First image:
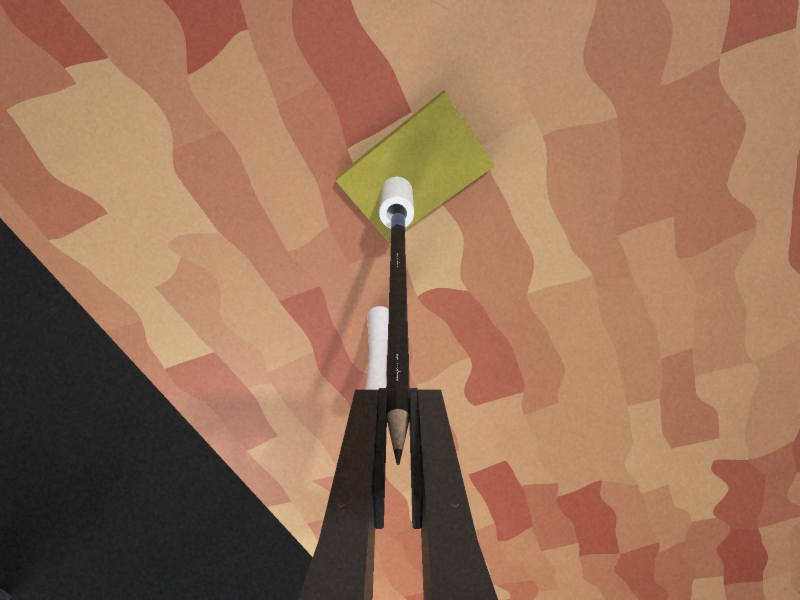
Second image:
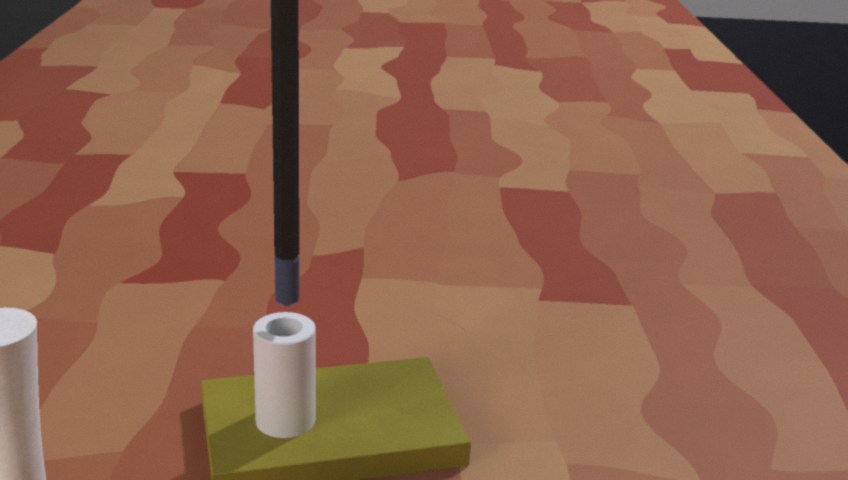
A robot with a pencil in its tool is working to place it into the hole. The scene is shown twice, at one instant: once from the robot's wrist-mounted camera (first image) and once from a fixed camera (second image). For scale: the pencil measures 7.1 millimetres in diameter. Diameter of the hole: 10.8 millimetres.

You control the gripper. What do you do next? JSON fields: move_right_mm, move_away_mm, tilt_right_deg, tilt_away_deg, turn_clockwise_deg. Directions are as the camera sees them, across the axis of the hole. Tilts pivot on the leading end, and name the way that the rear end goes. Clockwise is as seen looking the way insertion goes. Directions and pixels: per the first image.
{"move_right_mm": -0.8, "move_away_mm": 0.6, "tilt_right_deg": 0, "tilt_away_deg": 0, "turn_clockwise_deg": 0}
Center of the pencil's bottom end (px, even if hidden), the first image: (398, 218)
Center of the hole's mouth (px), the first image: (396, 213)
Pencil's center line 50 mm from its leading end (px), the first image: (398, 264)
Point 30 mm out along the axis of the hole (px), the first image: (396, 237)
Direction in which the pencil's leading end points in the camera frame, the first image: [0.00, -0.52, 0.86]
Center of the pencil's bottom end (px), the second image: (287, 301)
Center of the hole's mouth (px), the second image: (284, 326)
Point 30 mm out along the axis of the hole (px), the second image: (283, 234)
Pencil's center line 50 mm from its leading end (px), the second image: (285, 138)
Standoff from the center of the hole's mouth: 8.4 mm
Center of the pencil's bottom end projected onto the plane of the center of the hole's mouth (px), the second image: (287, 326)
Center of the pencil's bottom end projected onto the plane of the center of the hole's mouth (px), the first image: (398, 212)
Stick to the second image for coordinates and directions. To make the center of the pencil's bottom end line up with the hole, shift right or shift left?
Left
